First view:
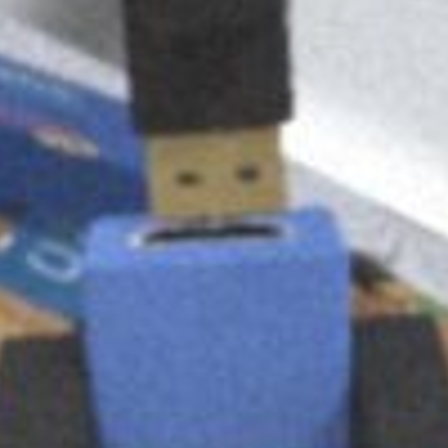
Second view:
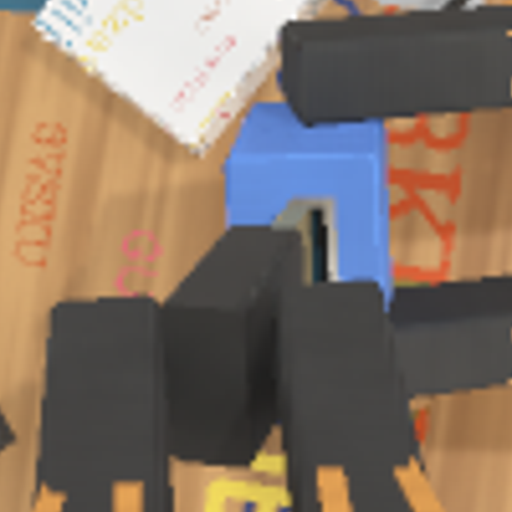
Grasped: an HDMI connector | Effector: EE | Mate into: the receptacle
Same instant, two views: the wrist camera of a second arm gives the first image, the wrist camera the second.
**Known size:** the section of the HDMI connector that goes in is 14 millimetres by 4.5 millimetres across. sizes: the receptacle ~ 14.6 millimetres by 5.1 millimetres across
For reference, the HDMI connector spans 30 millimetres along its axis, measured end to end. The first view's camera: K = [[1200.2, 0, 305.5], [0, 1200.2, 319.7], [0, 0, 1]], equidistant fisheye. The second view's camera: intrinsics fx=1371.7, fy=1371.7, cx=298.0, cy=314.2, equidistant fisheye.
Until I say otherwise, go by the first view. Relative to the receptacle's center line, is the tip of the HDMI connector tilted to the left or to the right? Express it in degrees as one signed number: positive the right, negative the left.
2
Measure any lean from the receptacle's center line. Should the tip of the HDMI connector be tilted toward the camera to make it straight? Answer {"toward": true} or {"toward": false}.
{"toward": false}
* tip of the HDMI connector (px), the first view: (221, 216)
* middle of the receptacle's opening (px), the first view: (212, 232)
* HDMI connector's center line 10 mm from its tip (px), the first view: (213, 120)
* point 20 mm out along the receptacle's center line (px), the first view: (202, 40)
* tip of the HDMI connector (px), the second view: (293, 265)
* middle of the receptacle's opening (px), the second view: (306, 268)
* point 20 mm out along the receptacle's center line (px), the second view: (289, 342)
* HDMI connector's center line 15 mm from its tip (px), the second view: (252, 322)
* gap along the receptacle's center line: 1.3 mm
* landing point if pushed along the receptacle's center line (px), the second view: (294, 260)
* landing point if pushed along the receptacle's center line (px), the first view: (221, 229)
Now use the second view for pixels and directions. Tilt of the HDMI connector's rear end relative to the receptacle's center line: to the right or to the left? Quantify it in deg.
10 deg left
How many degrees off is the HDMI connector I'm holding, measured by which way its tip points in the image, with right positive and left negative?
10°
